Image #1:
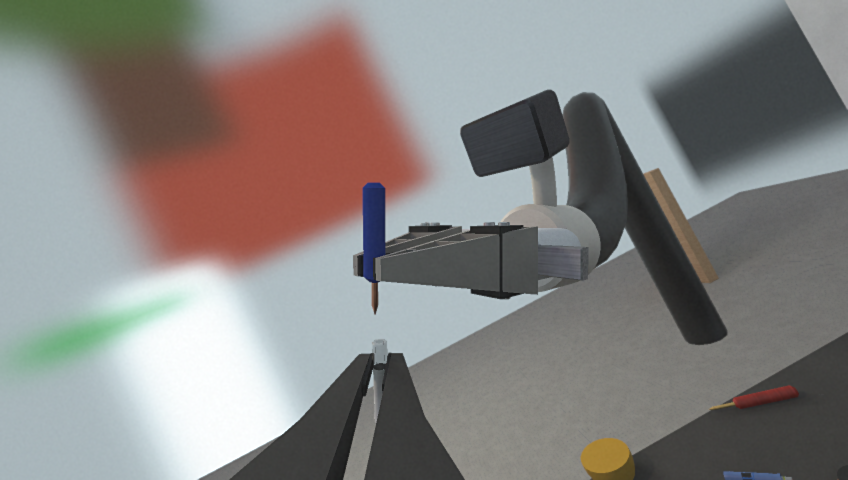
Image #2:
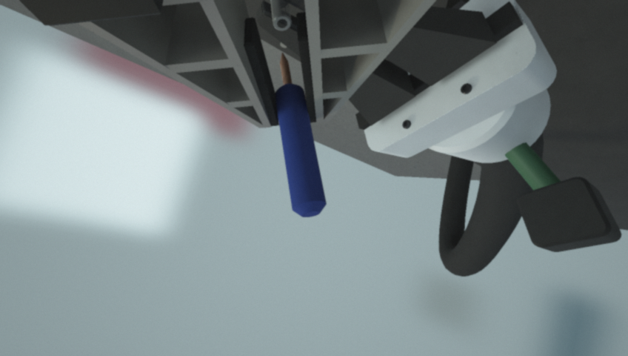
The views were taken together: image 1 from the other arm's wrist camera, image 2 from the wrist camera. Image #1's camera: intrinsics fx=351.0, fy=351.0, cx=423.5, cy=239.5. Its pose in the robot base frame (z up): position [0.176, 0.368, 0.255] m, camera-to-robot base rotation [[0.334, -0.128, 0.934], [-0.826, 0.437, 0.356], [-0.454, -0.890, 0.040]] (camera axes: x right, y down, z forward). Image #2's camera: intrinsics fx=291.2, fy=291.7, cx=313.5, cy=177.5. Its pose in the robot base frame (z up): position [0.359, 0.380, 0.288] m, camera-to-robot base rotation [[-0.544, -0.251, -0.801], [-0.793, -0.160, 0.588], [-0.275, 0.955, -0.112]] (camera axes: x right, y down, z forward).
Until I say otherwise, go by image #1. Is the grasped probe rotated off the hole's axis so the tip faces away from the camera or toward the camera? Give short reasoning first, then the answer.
If it were straight, the grasped probe would be seen about 71° from end-on
It's seen about 69° from end-on
Its rear end leans 71 - 69 = 2° toward the camera, so its tip points away from the camera
Answer: away
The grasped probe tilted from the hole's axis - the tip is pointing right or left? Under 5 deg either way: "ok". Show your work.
Tip at (375, 314)
50 mm back along its center line: (373, 191)
If it were straight, that would be at (371, 191)
The difference has a component of 2.9 px right
At about 2.6 px/mm, that's 2.9 / 2.6 = 1.1 mm
Its rear end leans asin(1.1 / 50) = 1° that way, so its tip points left
Answer: ok
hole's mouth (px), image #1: (379, 341)
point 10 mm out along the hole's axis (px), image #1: (378, 318)
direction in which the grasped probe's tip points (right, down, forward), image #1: [-0.01, 0.99, 0.17]
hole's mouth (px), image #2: (282, 23)
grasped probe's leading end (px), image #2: (282, 52)
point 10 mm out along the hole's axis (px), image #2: (285, 46)
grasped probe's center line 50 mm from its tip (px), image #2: (308, 201)
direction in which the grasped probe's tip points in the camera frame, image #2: [-0.17, -0.91, 0.37]
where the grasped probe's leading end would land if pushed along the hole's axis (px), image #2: (279, 26)
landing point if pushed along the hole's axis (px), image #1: (375, 341)
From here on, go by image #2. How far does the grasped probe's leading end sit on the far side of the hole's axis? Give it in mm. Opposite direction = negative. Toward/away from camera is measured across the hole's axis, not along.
1.1
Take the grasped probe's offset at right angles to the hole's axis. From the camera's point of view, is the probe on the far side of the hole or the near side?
The far side
